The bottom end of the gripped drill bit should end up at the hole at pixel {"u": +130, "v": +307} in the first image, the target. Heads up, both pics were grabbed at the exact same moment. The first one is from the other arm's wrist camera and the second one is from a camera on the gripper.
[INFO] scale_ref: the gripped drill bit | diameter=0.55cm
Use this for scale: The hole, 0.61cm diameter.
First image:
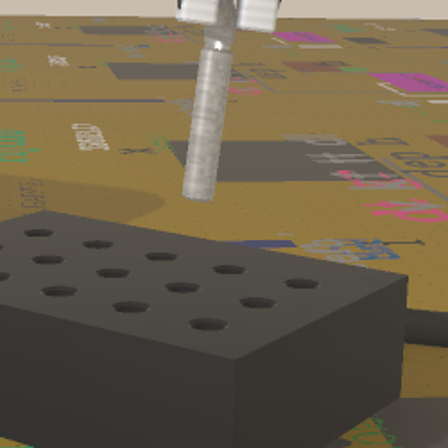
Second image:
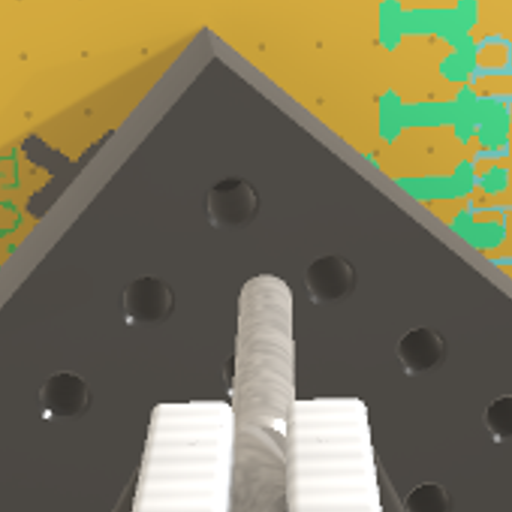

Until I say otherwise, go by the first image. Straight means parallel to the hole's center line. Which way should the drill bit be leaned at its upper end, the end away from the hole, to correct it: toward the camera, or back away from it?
Toward the camera
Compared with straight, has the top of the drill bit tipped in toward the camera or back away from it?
It has tipped 4 degrees back away from the camera.
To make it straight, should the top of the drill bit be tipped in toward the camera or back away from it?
It should be tipped 4 degrees in toward the camera.
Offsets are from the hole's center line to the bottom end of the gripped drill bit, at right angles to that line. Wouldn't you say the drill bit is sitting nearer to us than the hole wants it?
Yes
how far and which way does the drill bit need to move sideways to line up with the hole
12 mm left
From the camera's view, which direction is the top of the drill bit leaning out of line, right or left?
Right
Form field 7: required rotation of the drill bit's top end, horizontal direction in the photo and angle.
Left, 6°
